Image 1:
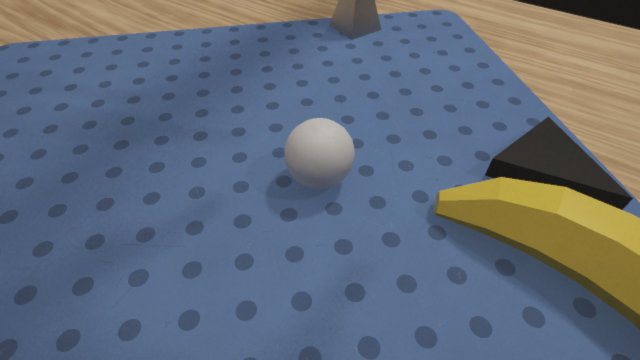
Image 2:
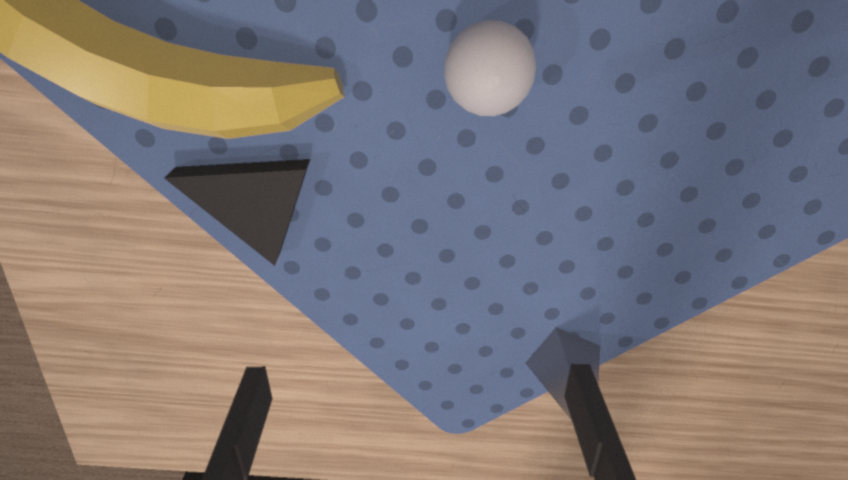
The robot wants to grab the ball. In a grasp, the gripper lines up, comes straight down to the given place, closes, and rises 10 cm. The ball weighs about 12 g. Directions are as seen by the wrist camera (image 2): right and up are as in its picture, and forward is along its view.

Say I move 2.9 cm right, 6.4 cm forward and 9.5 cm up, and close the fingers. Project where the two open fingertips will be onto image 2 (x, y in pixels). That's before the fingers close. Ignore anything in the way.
(406, 64) and (596, 64)

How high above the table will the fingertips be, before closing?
2.5 cm

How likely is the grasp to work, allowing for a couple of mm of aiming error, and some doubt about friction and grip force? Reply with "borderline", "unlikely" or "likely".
borderline

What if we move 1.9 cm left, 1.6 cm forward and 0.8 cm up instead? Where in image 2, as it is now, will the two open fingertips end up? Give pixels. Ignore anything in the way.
(213, 334) and (475, 332)

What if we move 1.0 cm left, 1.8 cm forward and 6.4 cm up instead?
(251, 118) and (510, 117)

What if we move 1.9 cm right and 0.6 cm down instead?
(352, 410) and (649, 408)

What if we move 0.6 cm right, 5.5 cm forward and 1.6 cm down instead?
(336, 384) and (538, 382)

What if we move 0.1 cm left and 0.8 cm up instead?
(264, 348) and (561, 345)

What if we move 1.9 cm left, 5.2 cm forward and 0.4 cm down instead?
(261, 349) and (466, 347)

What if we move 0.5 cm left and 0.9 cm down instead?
(246, 422) and (544, 419)
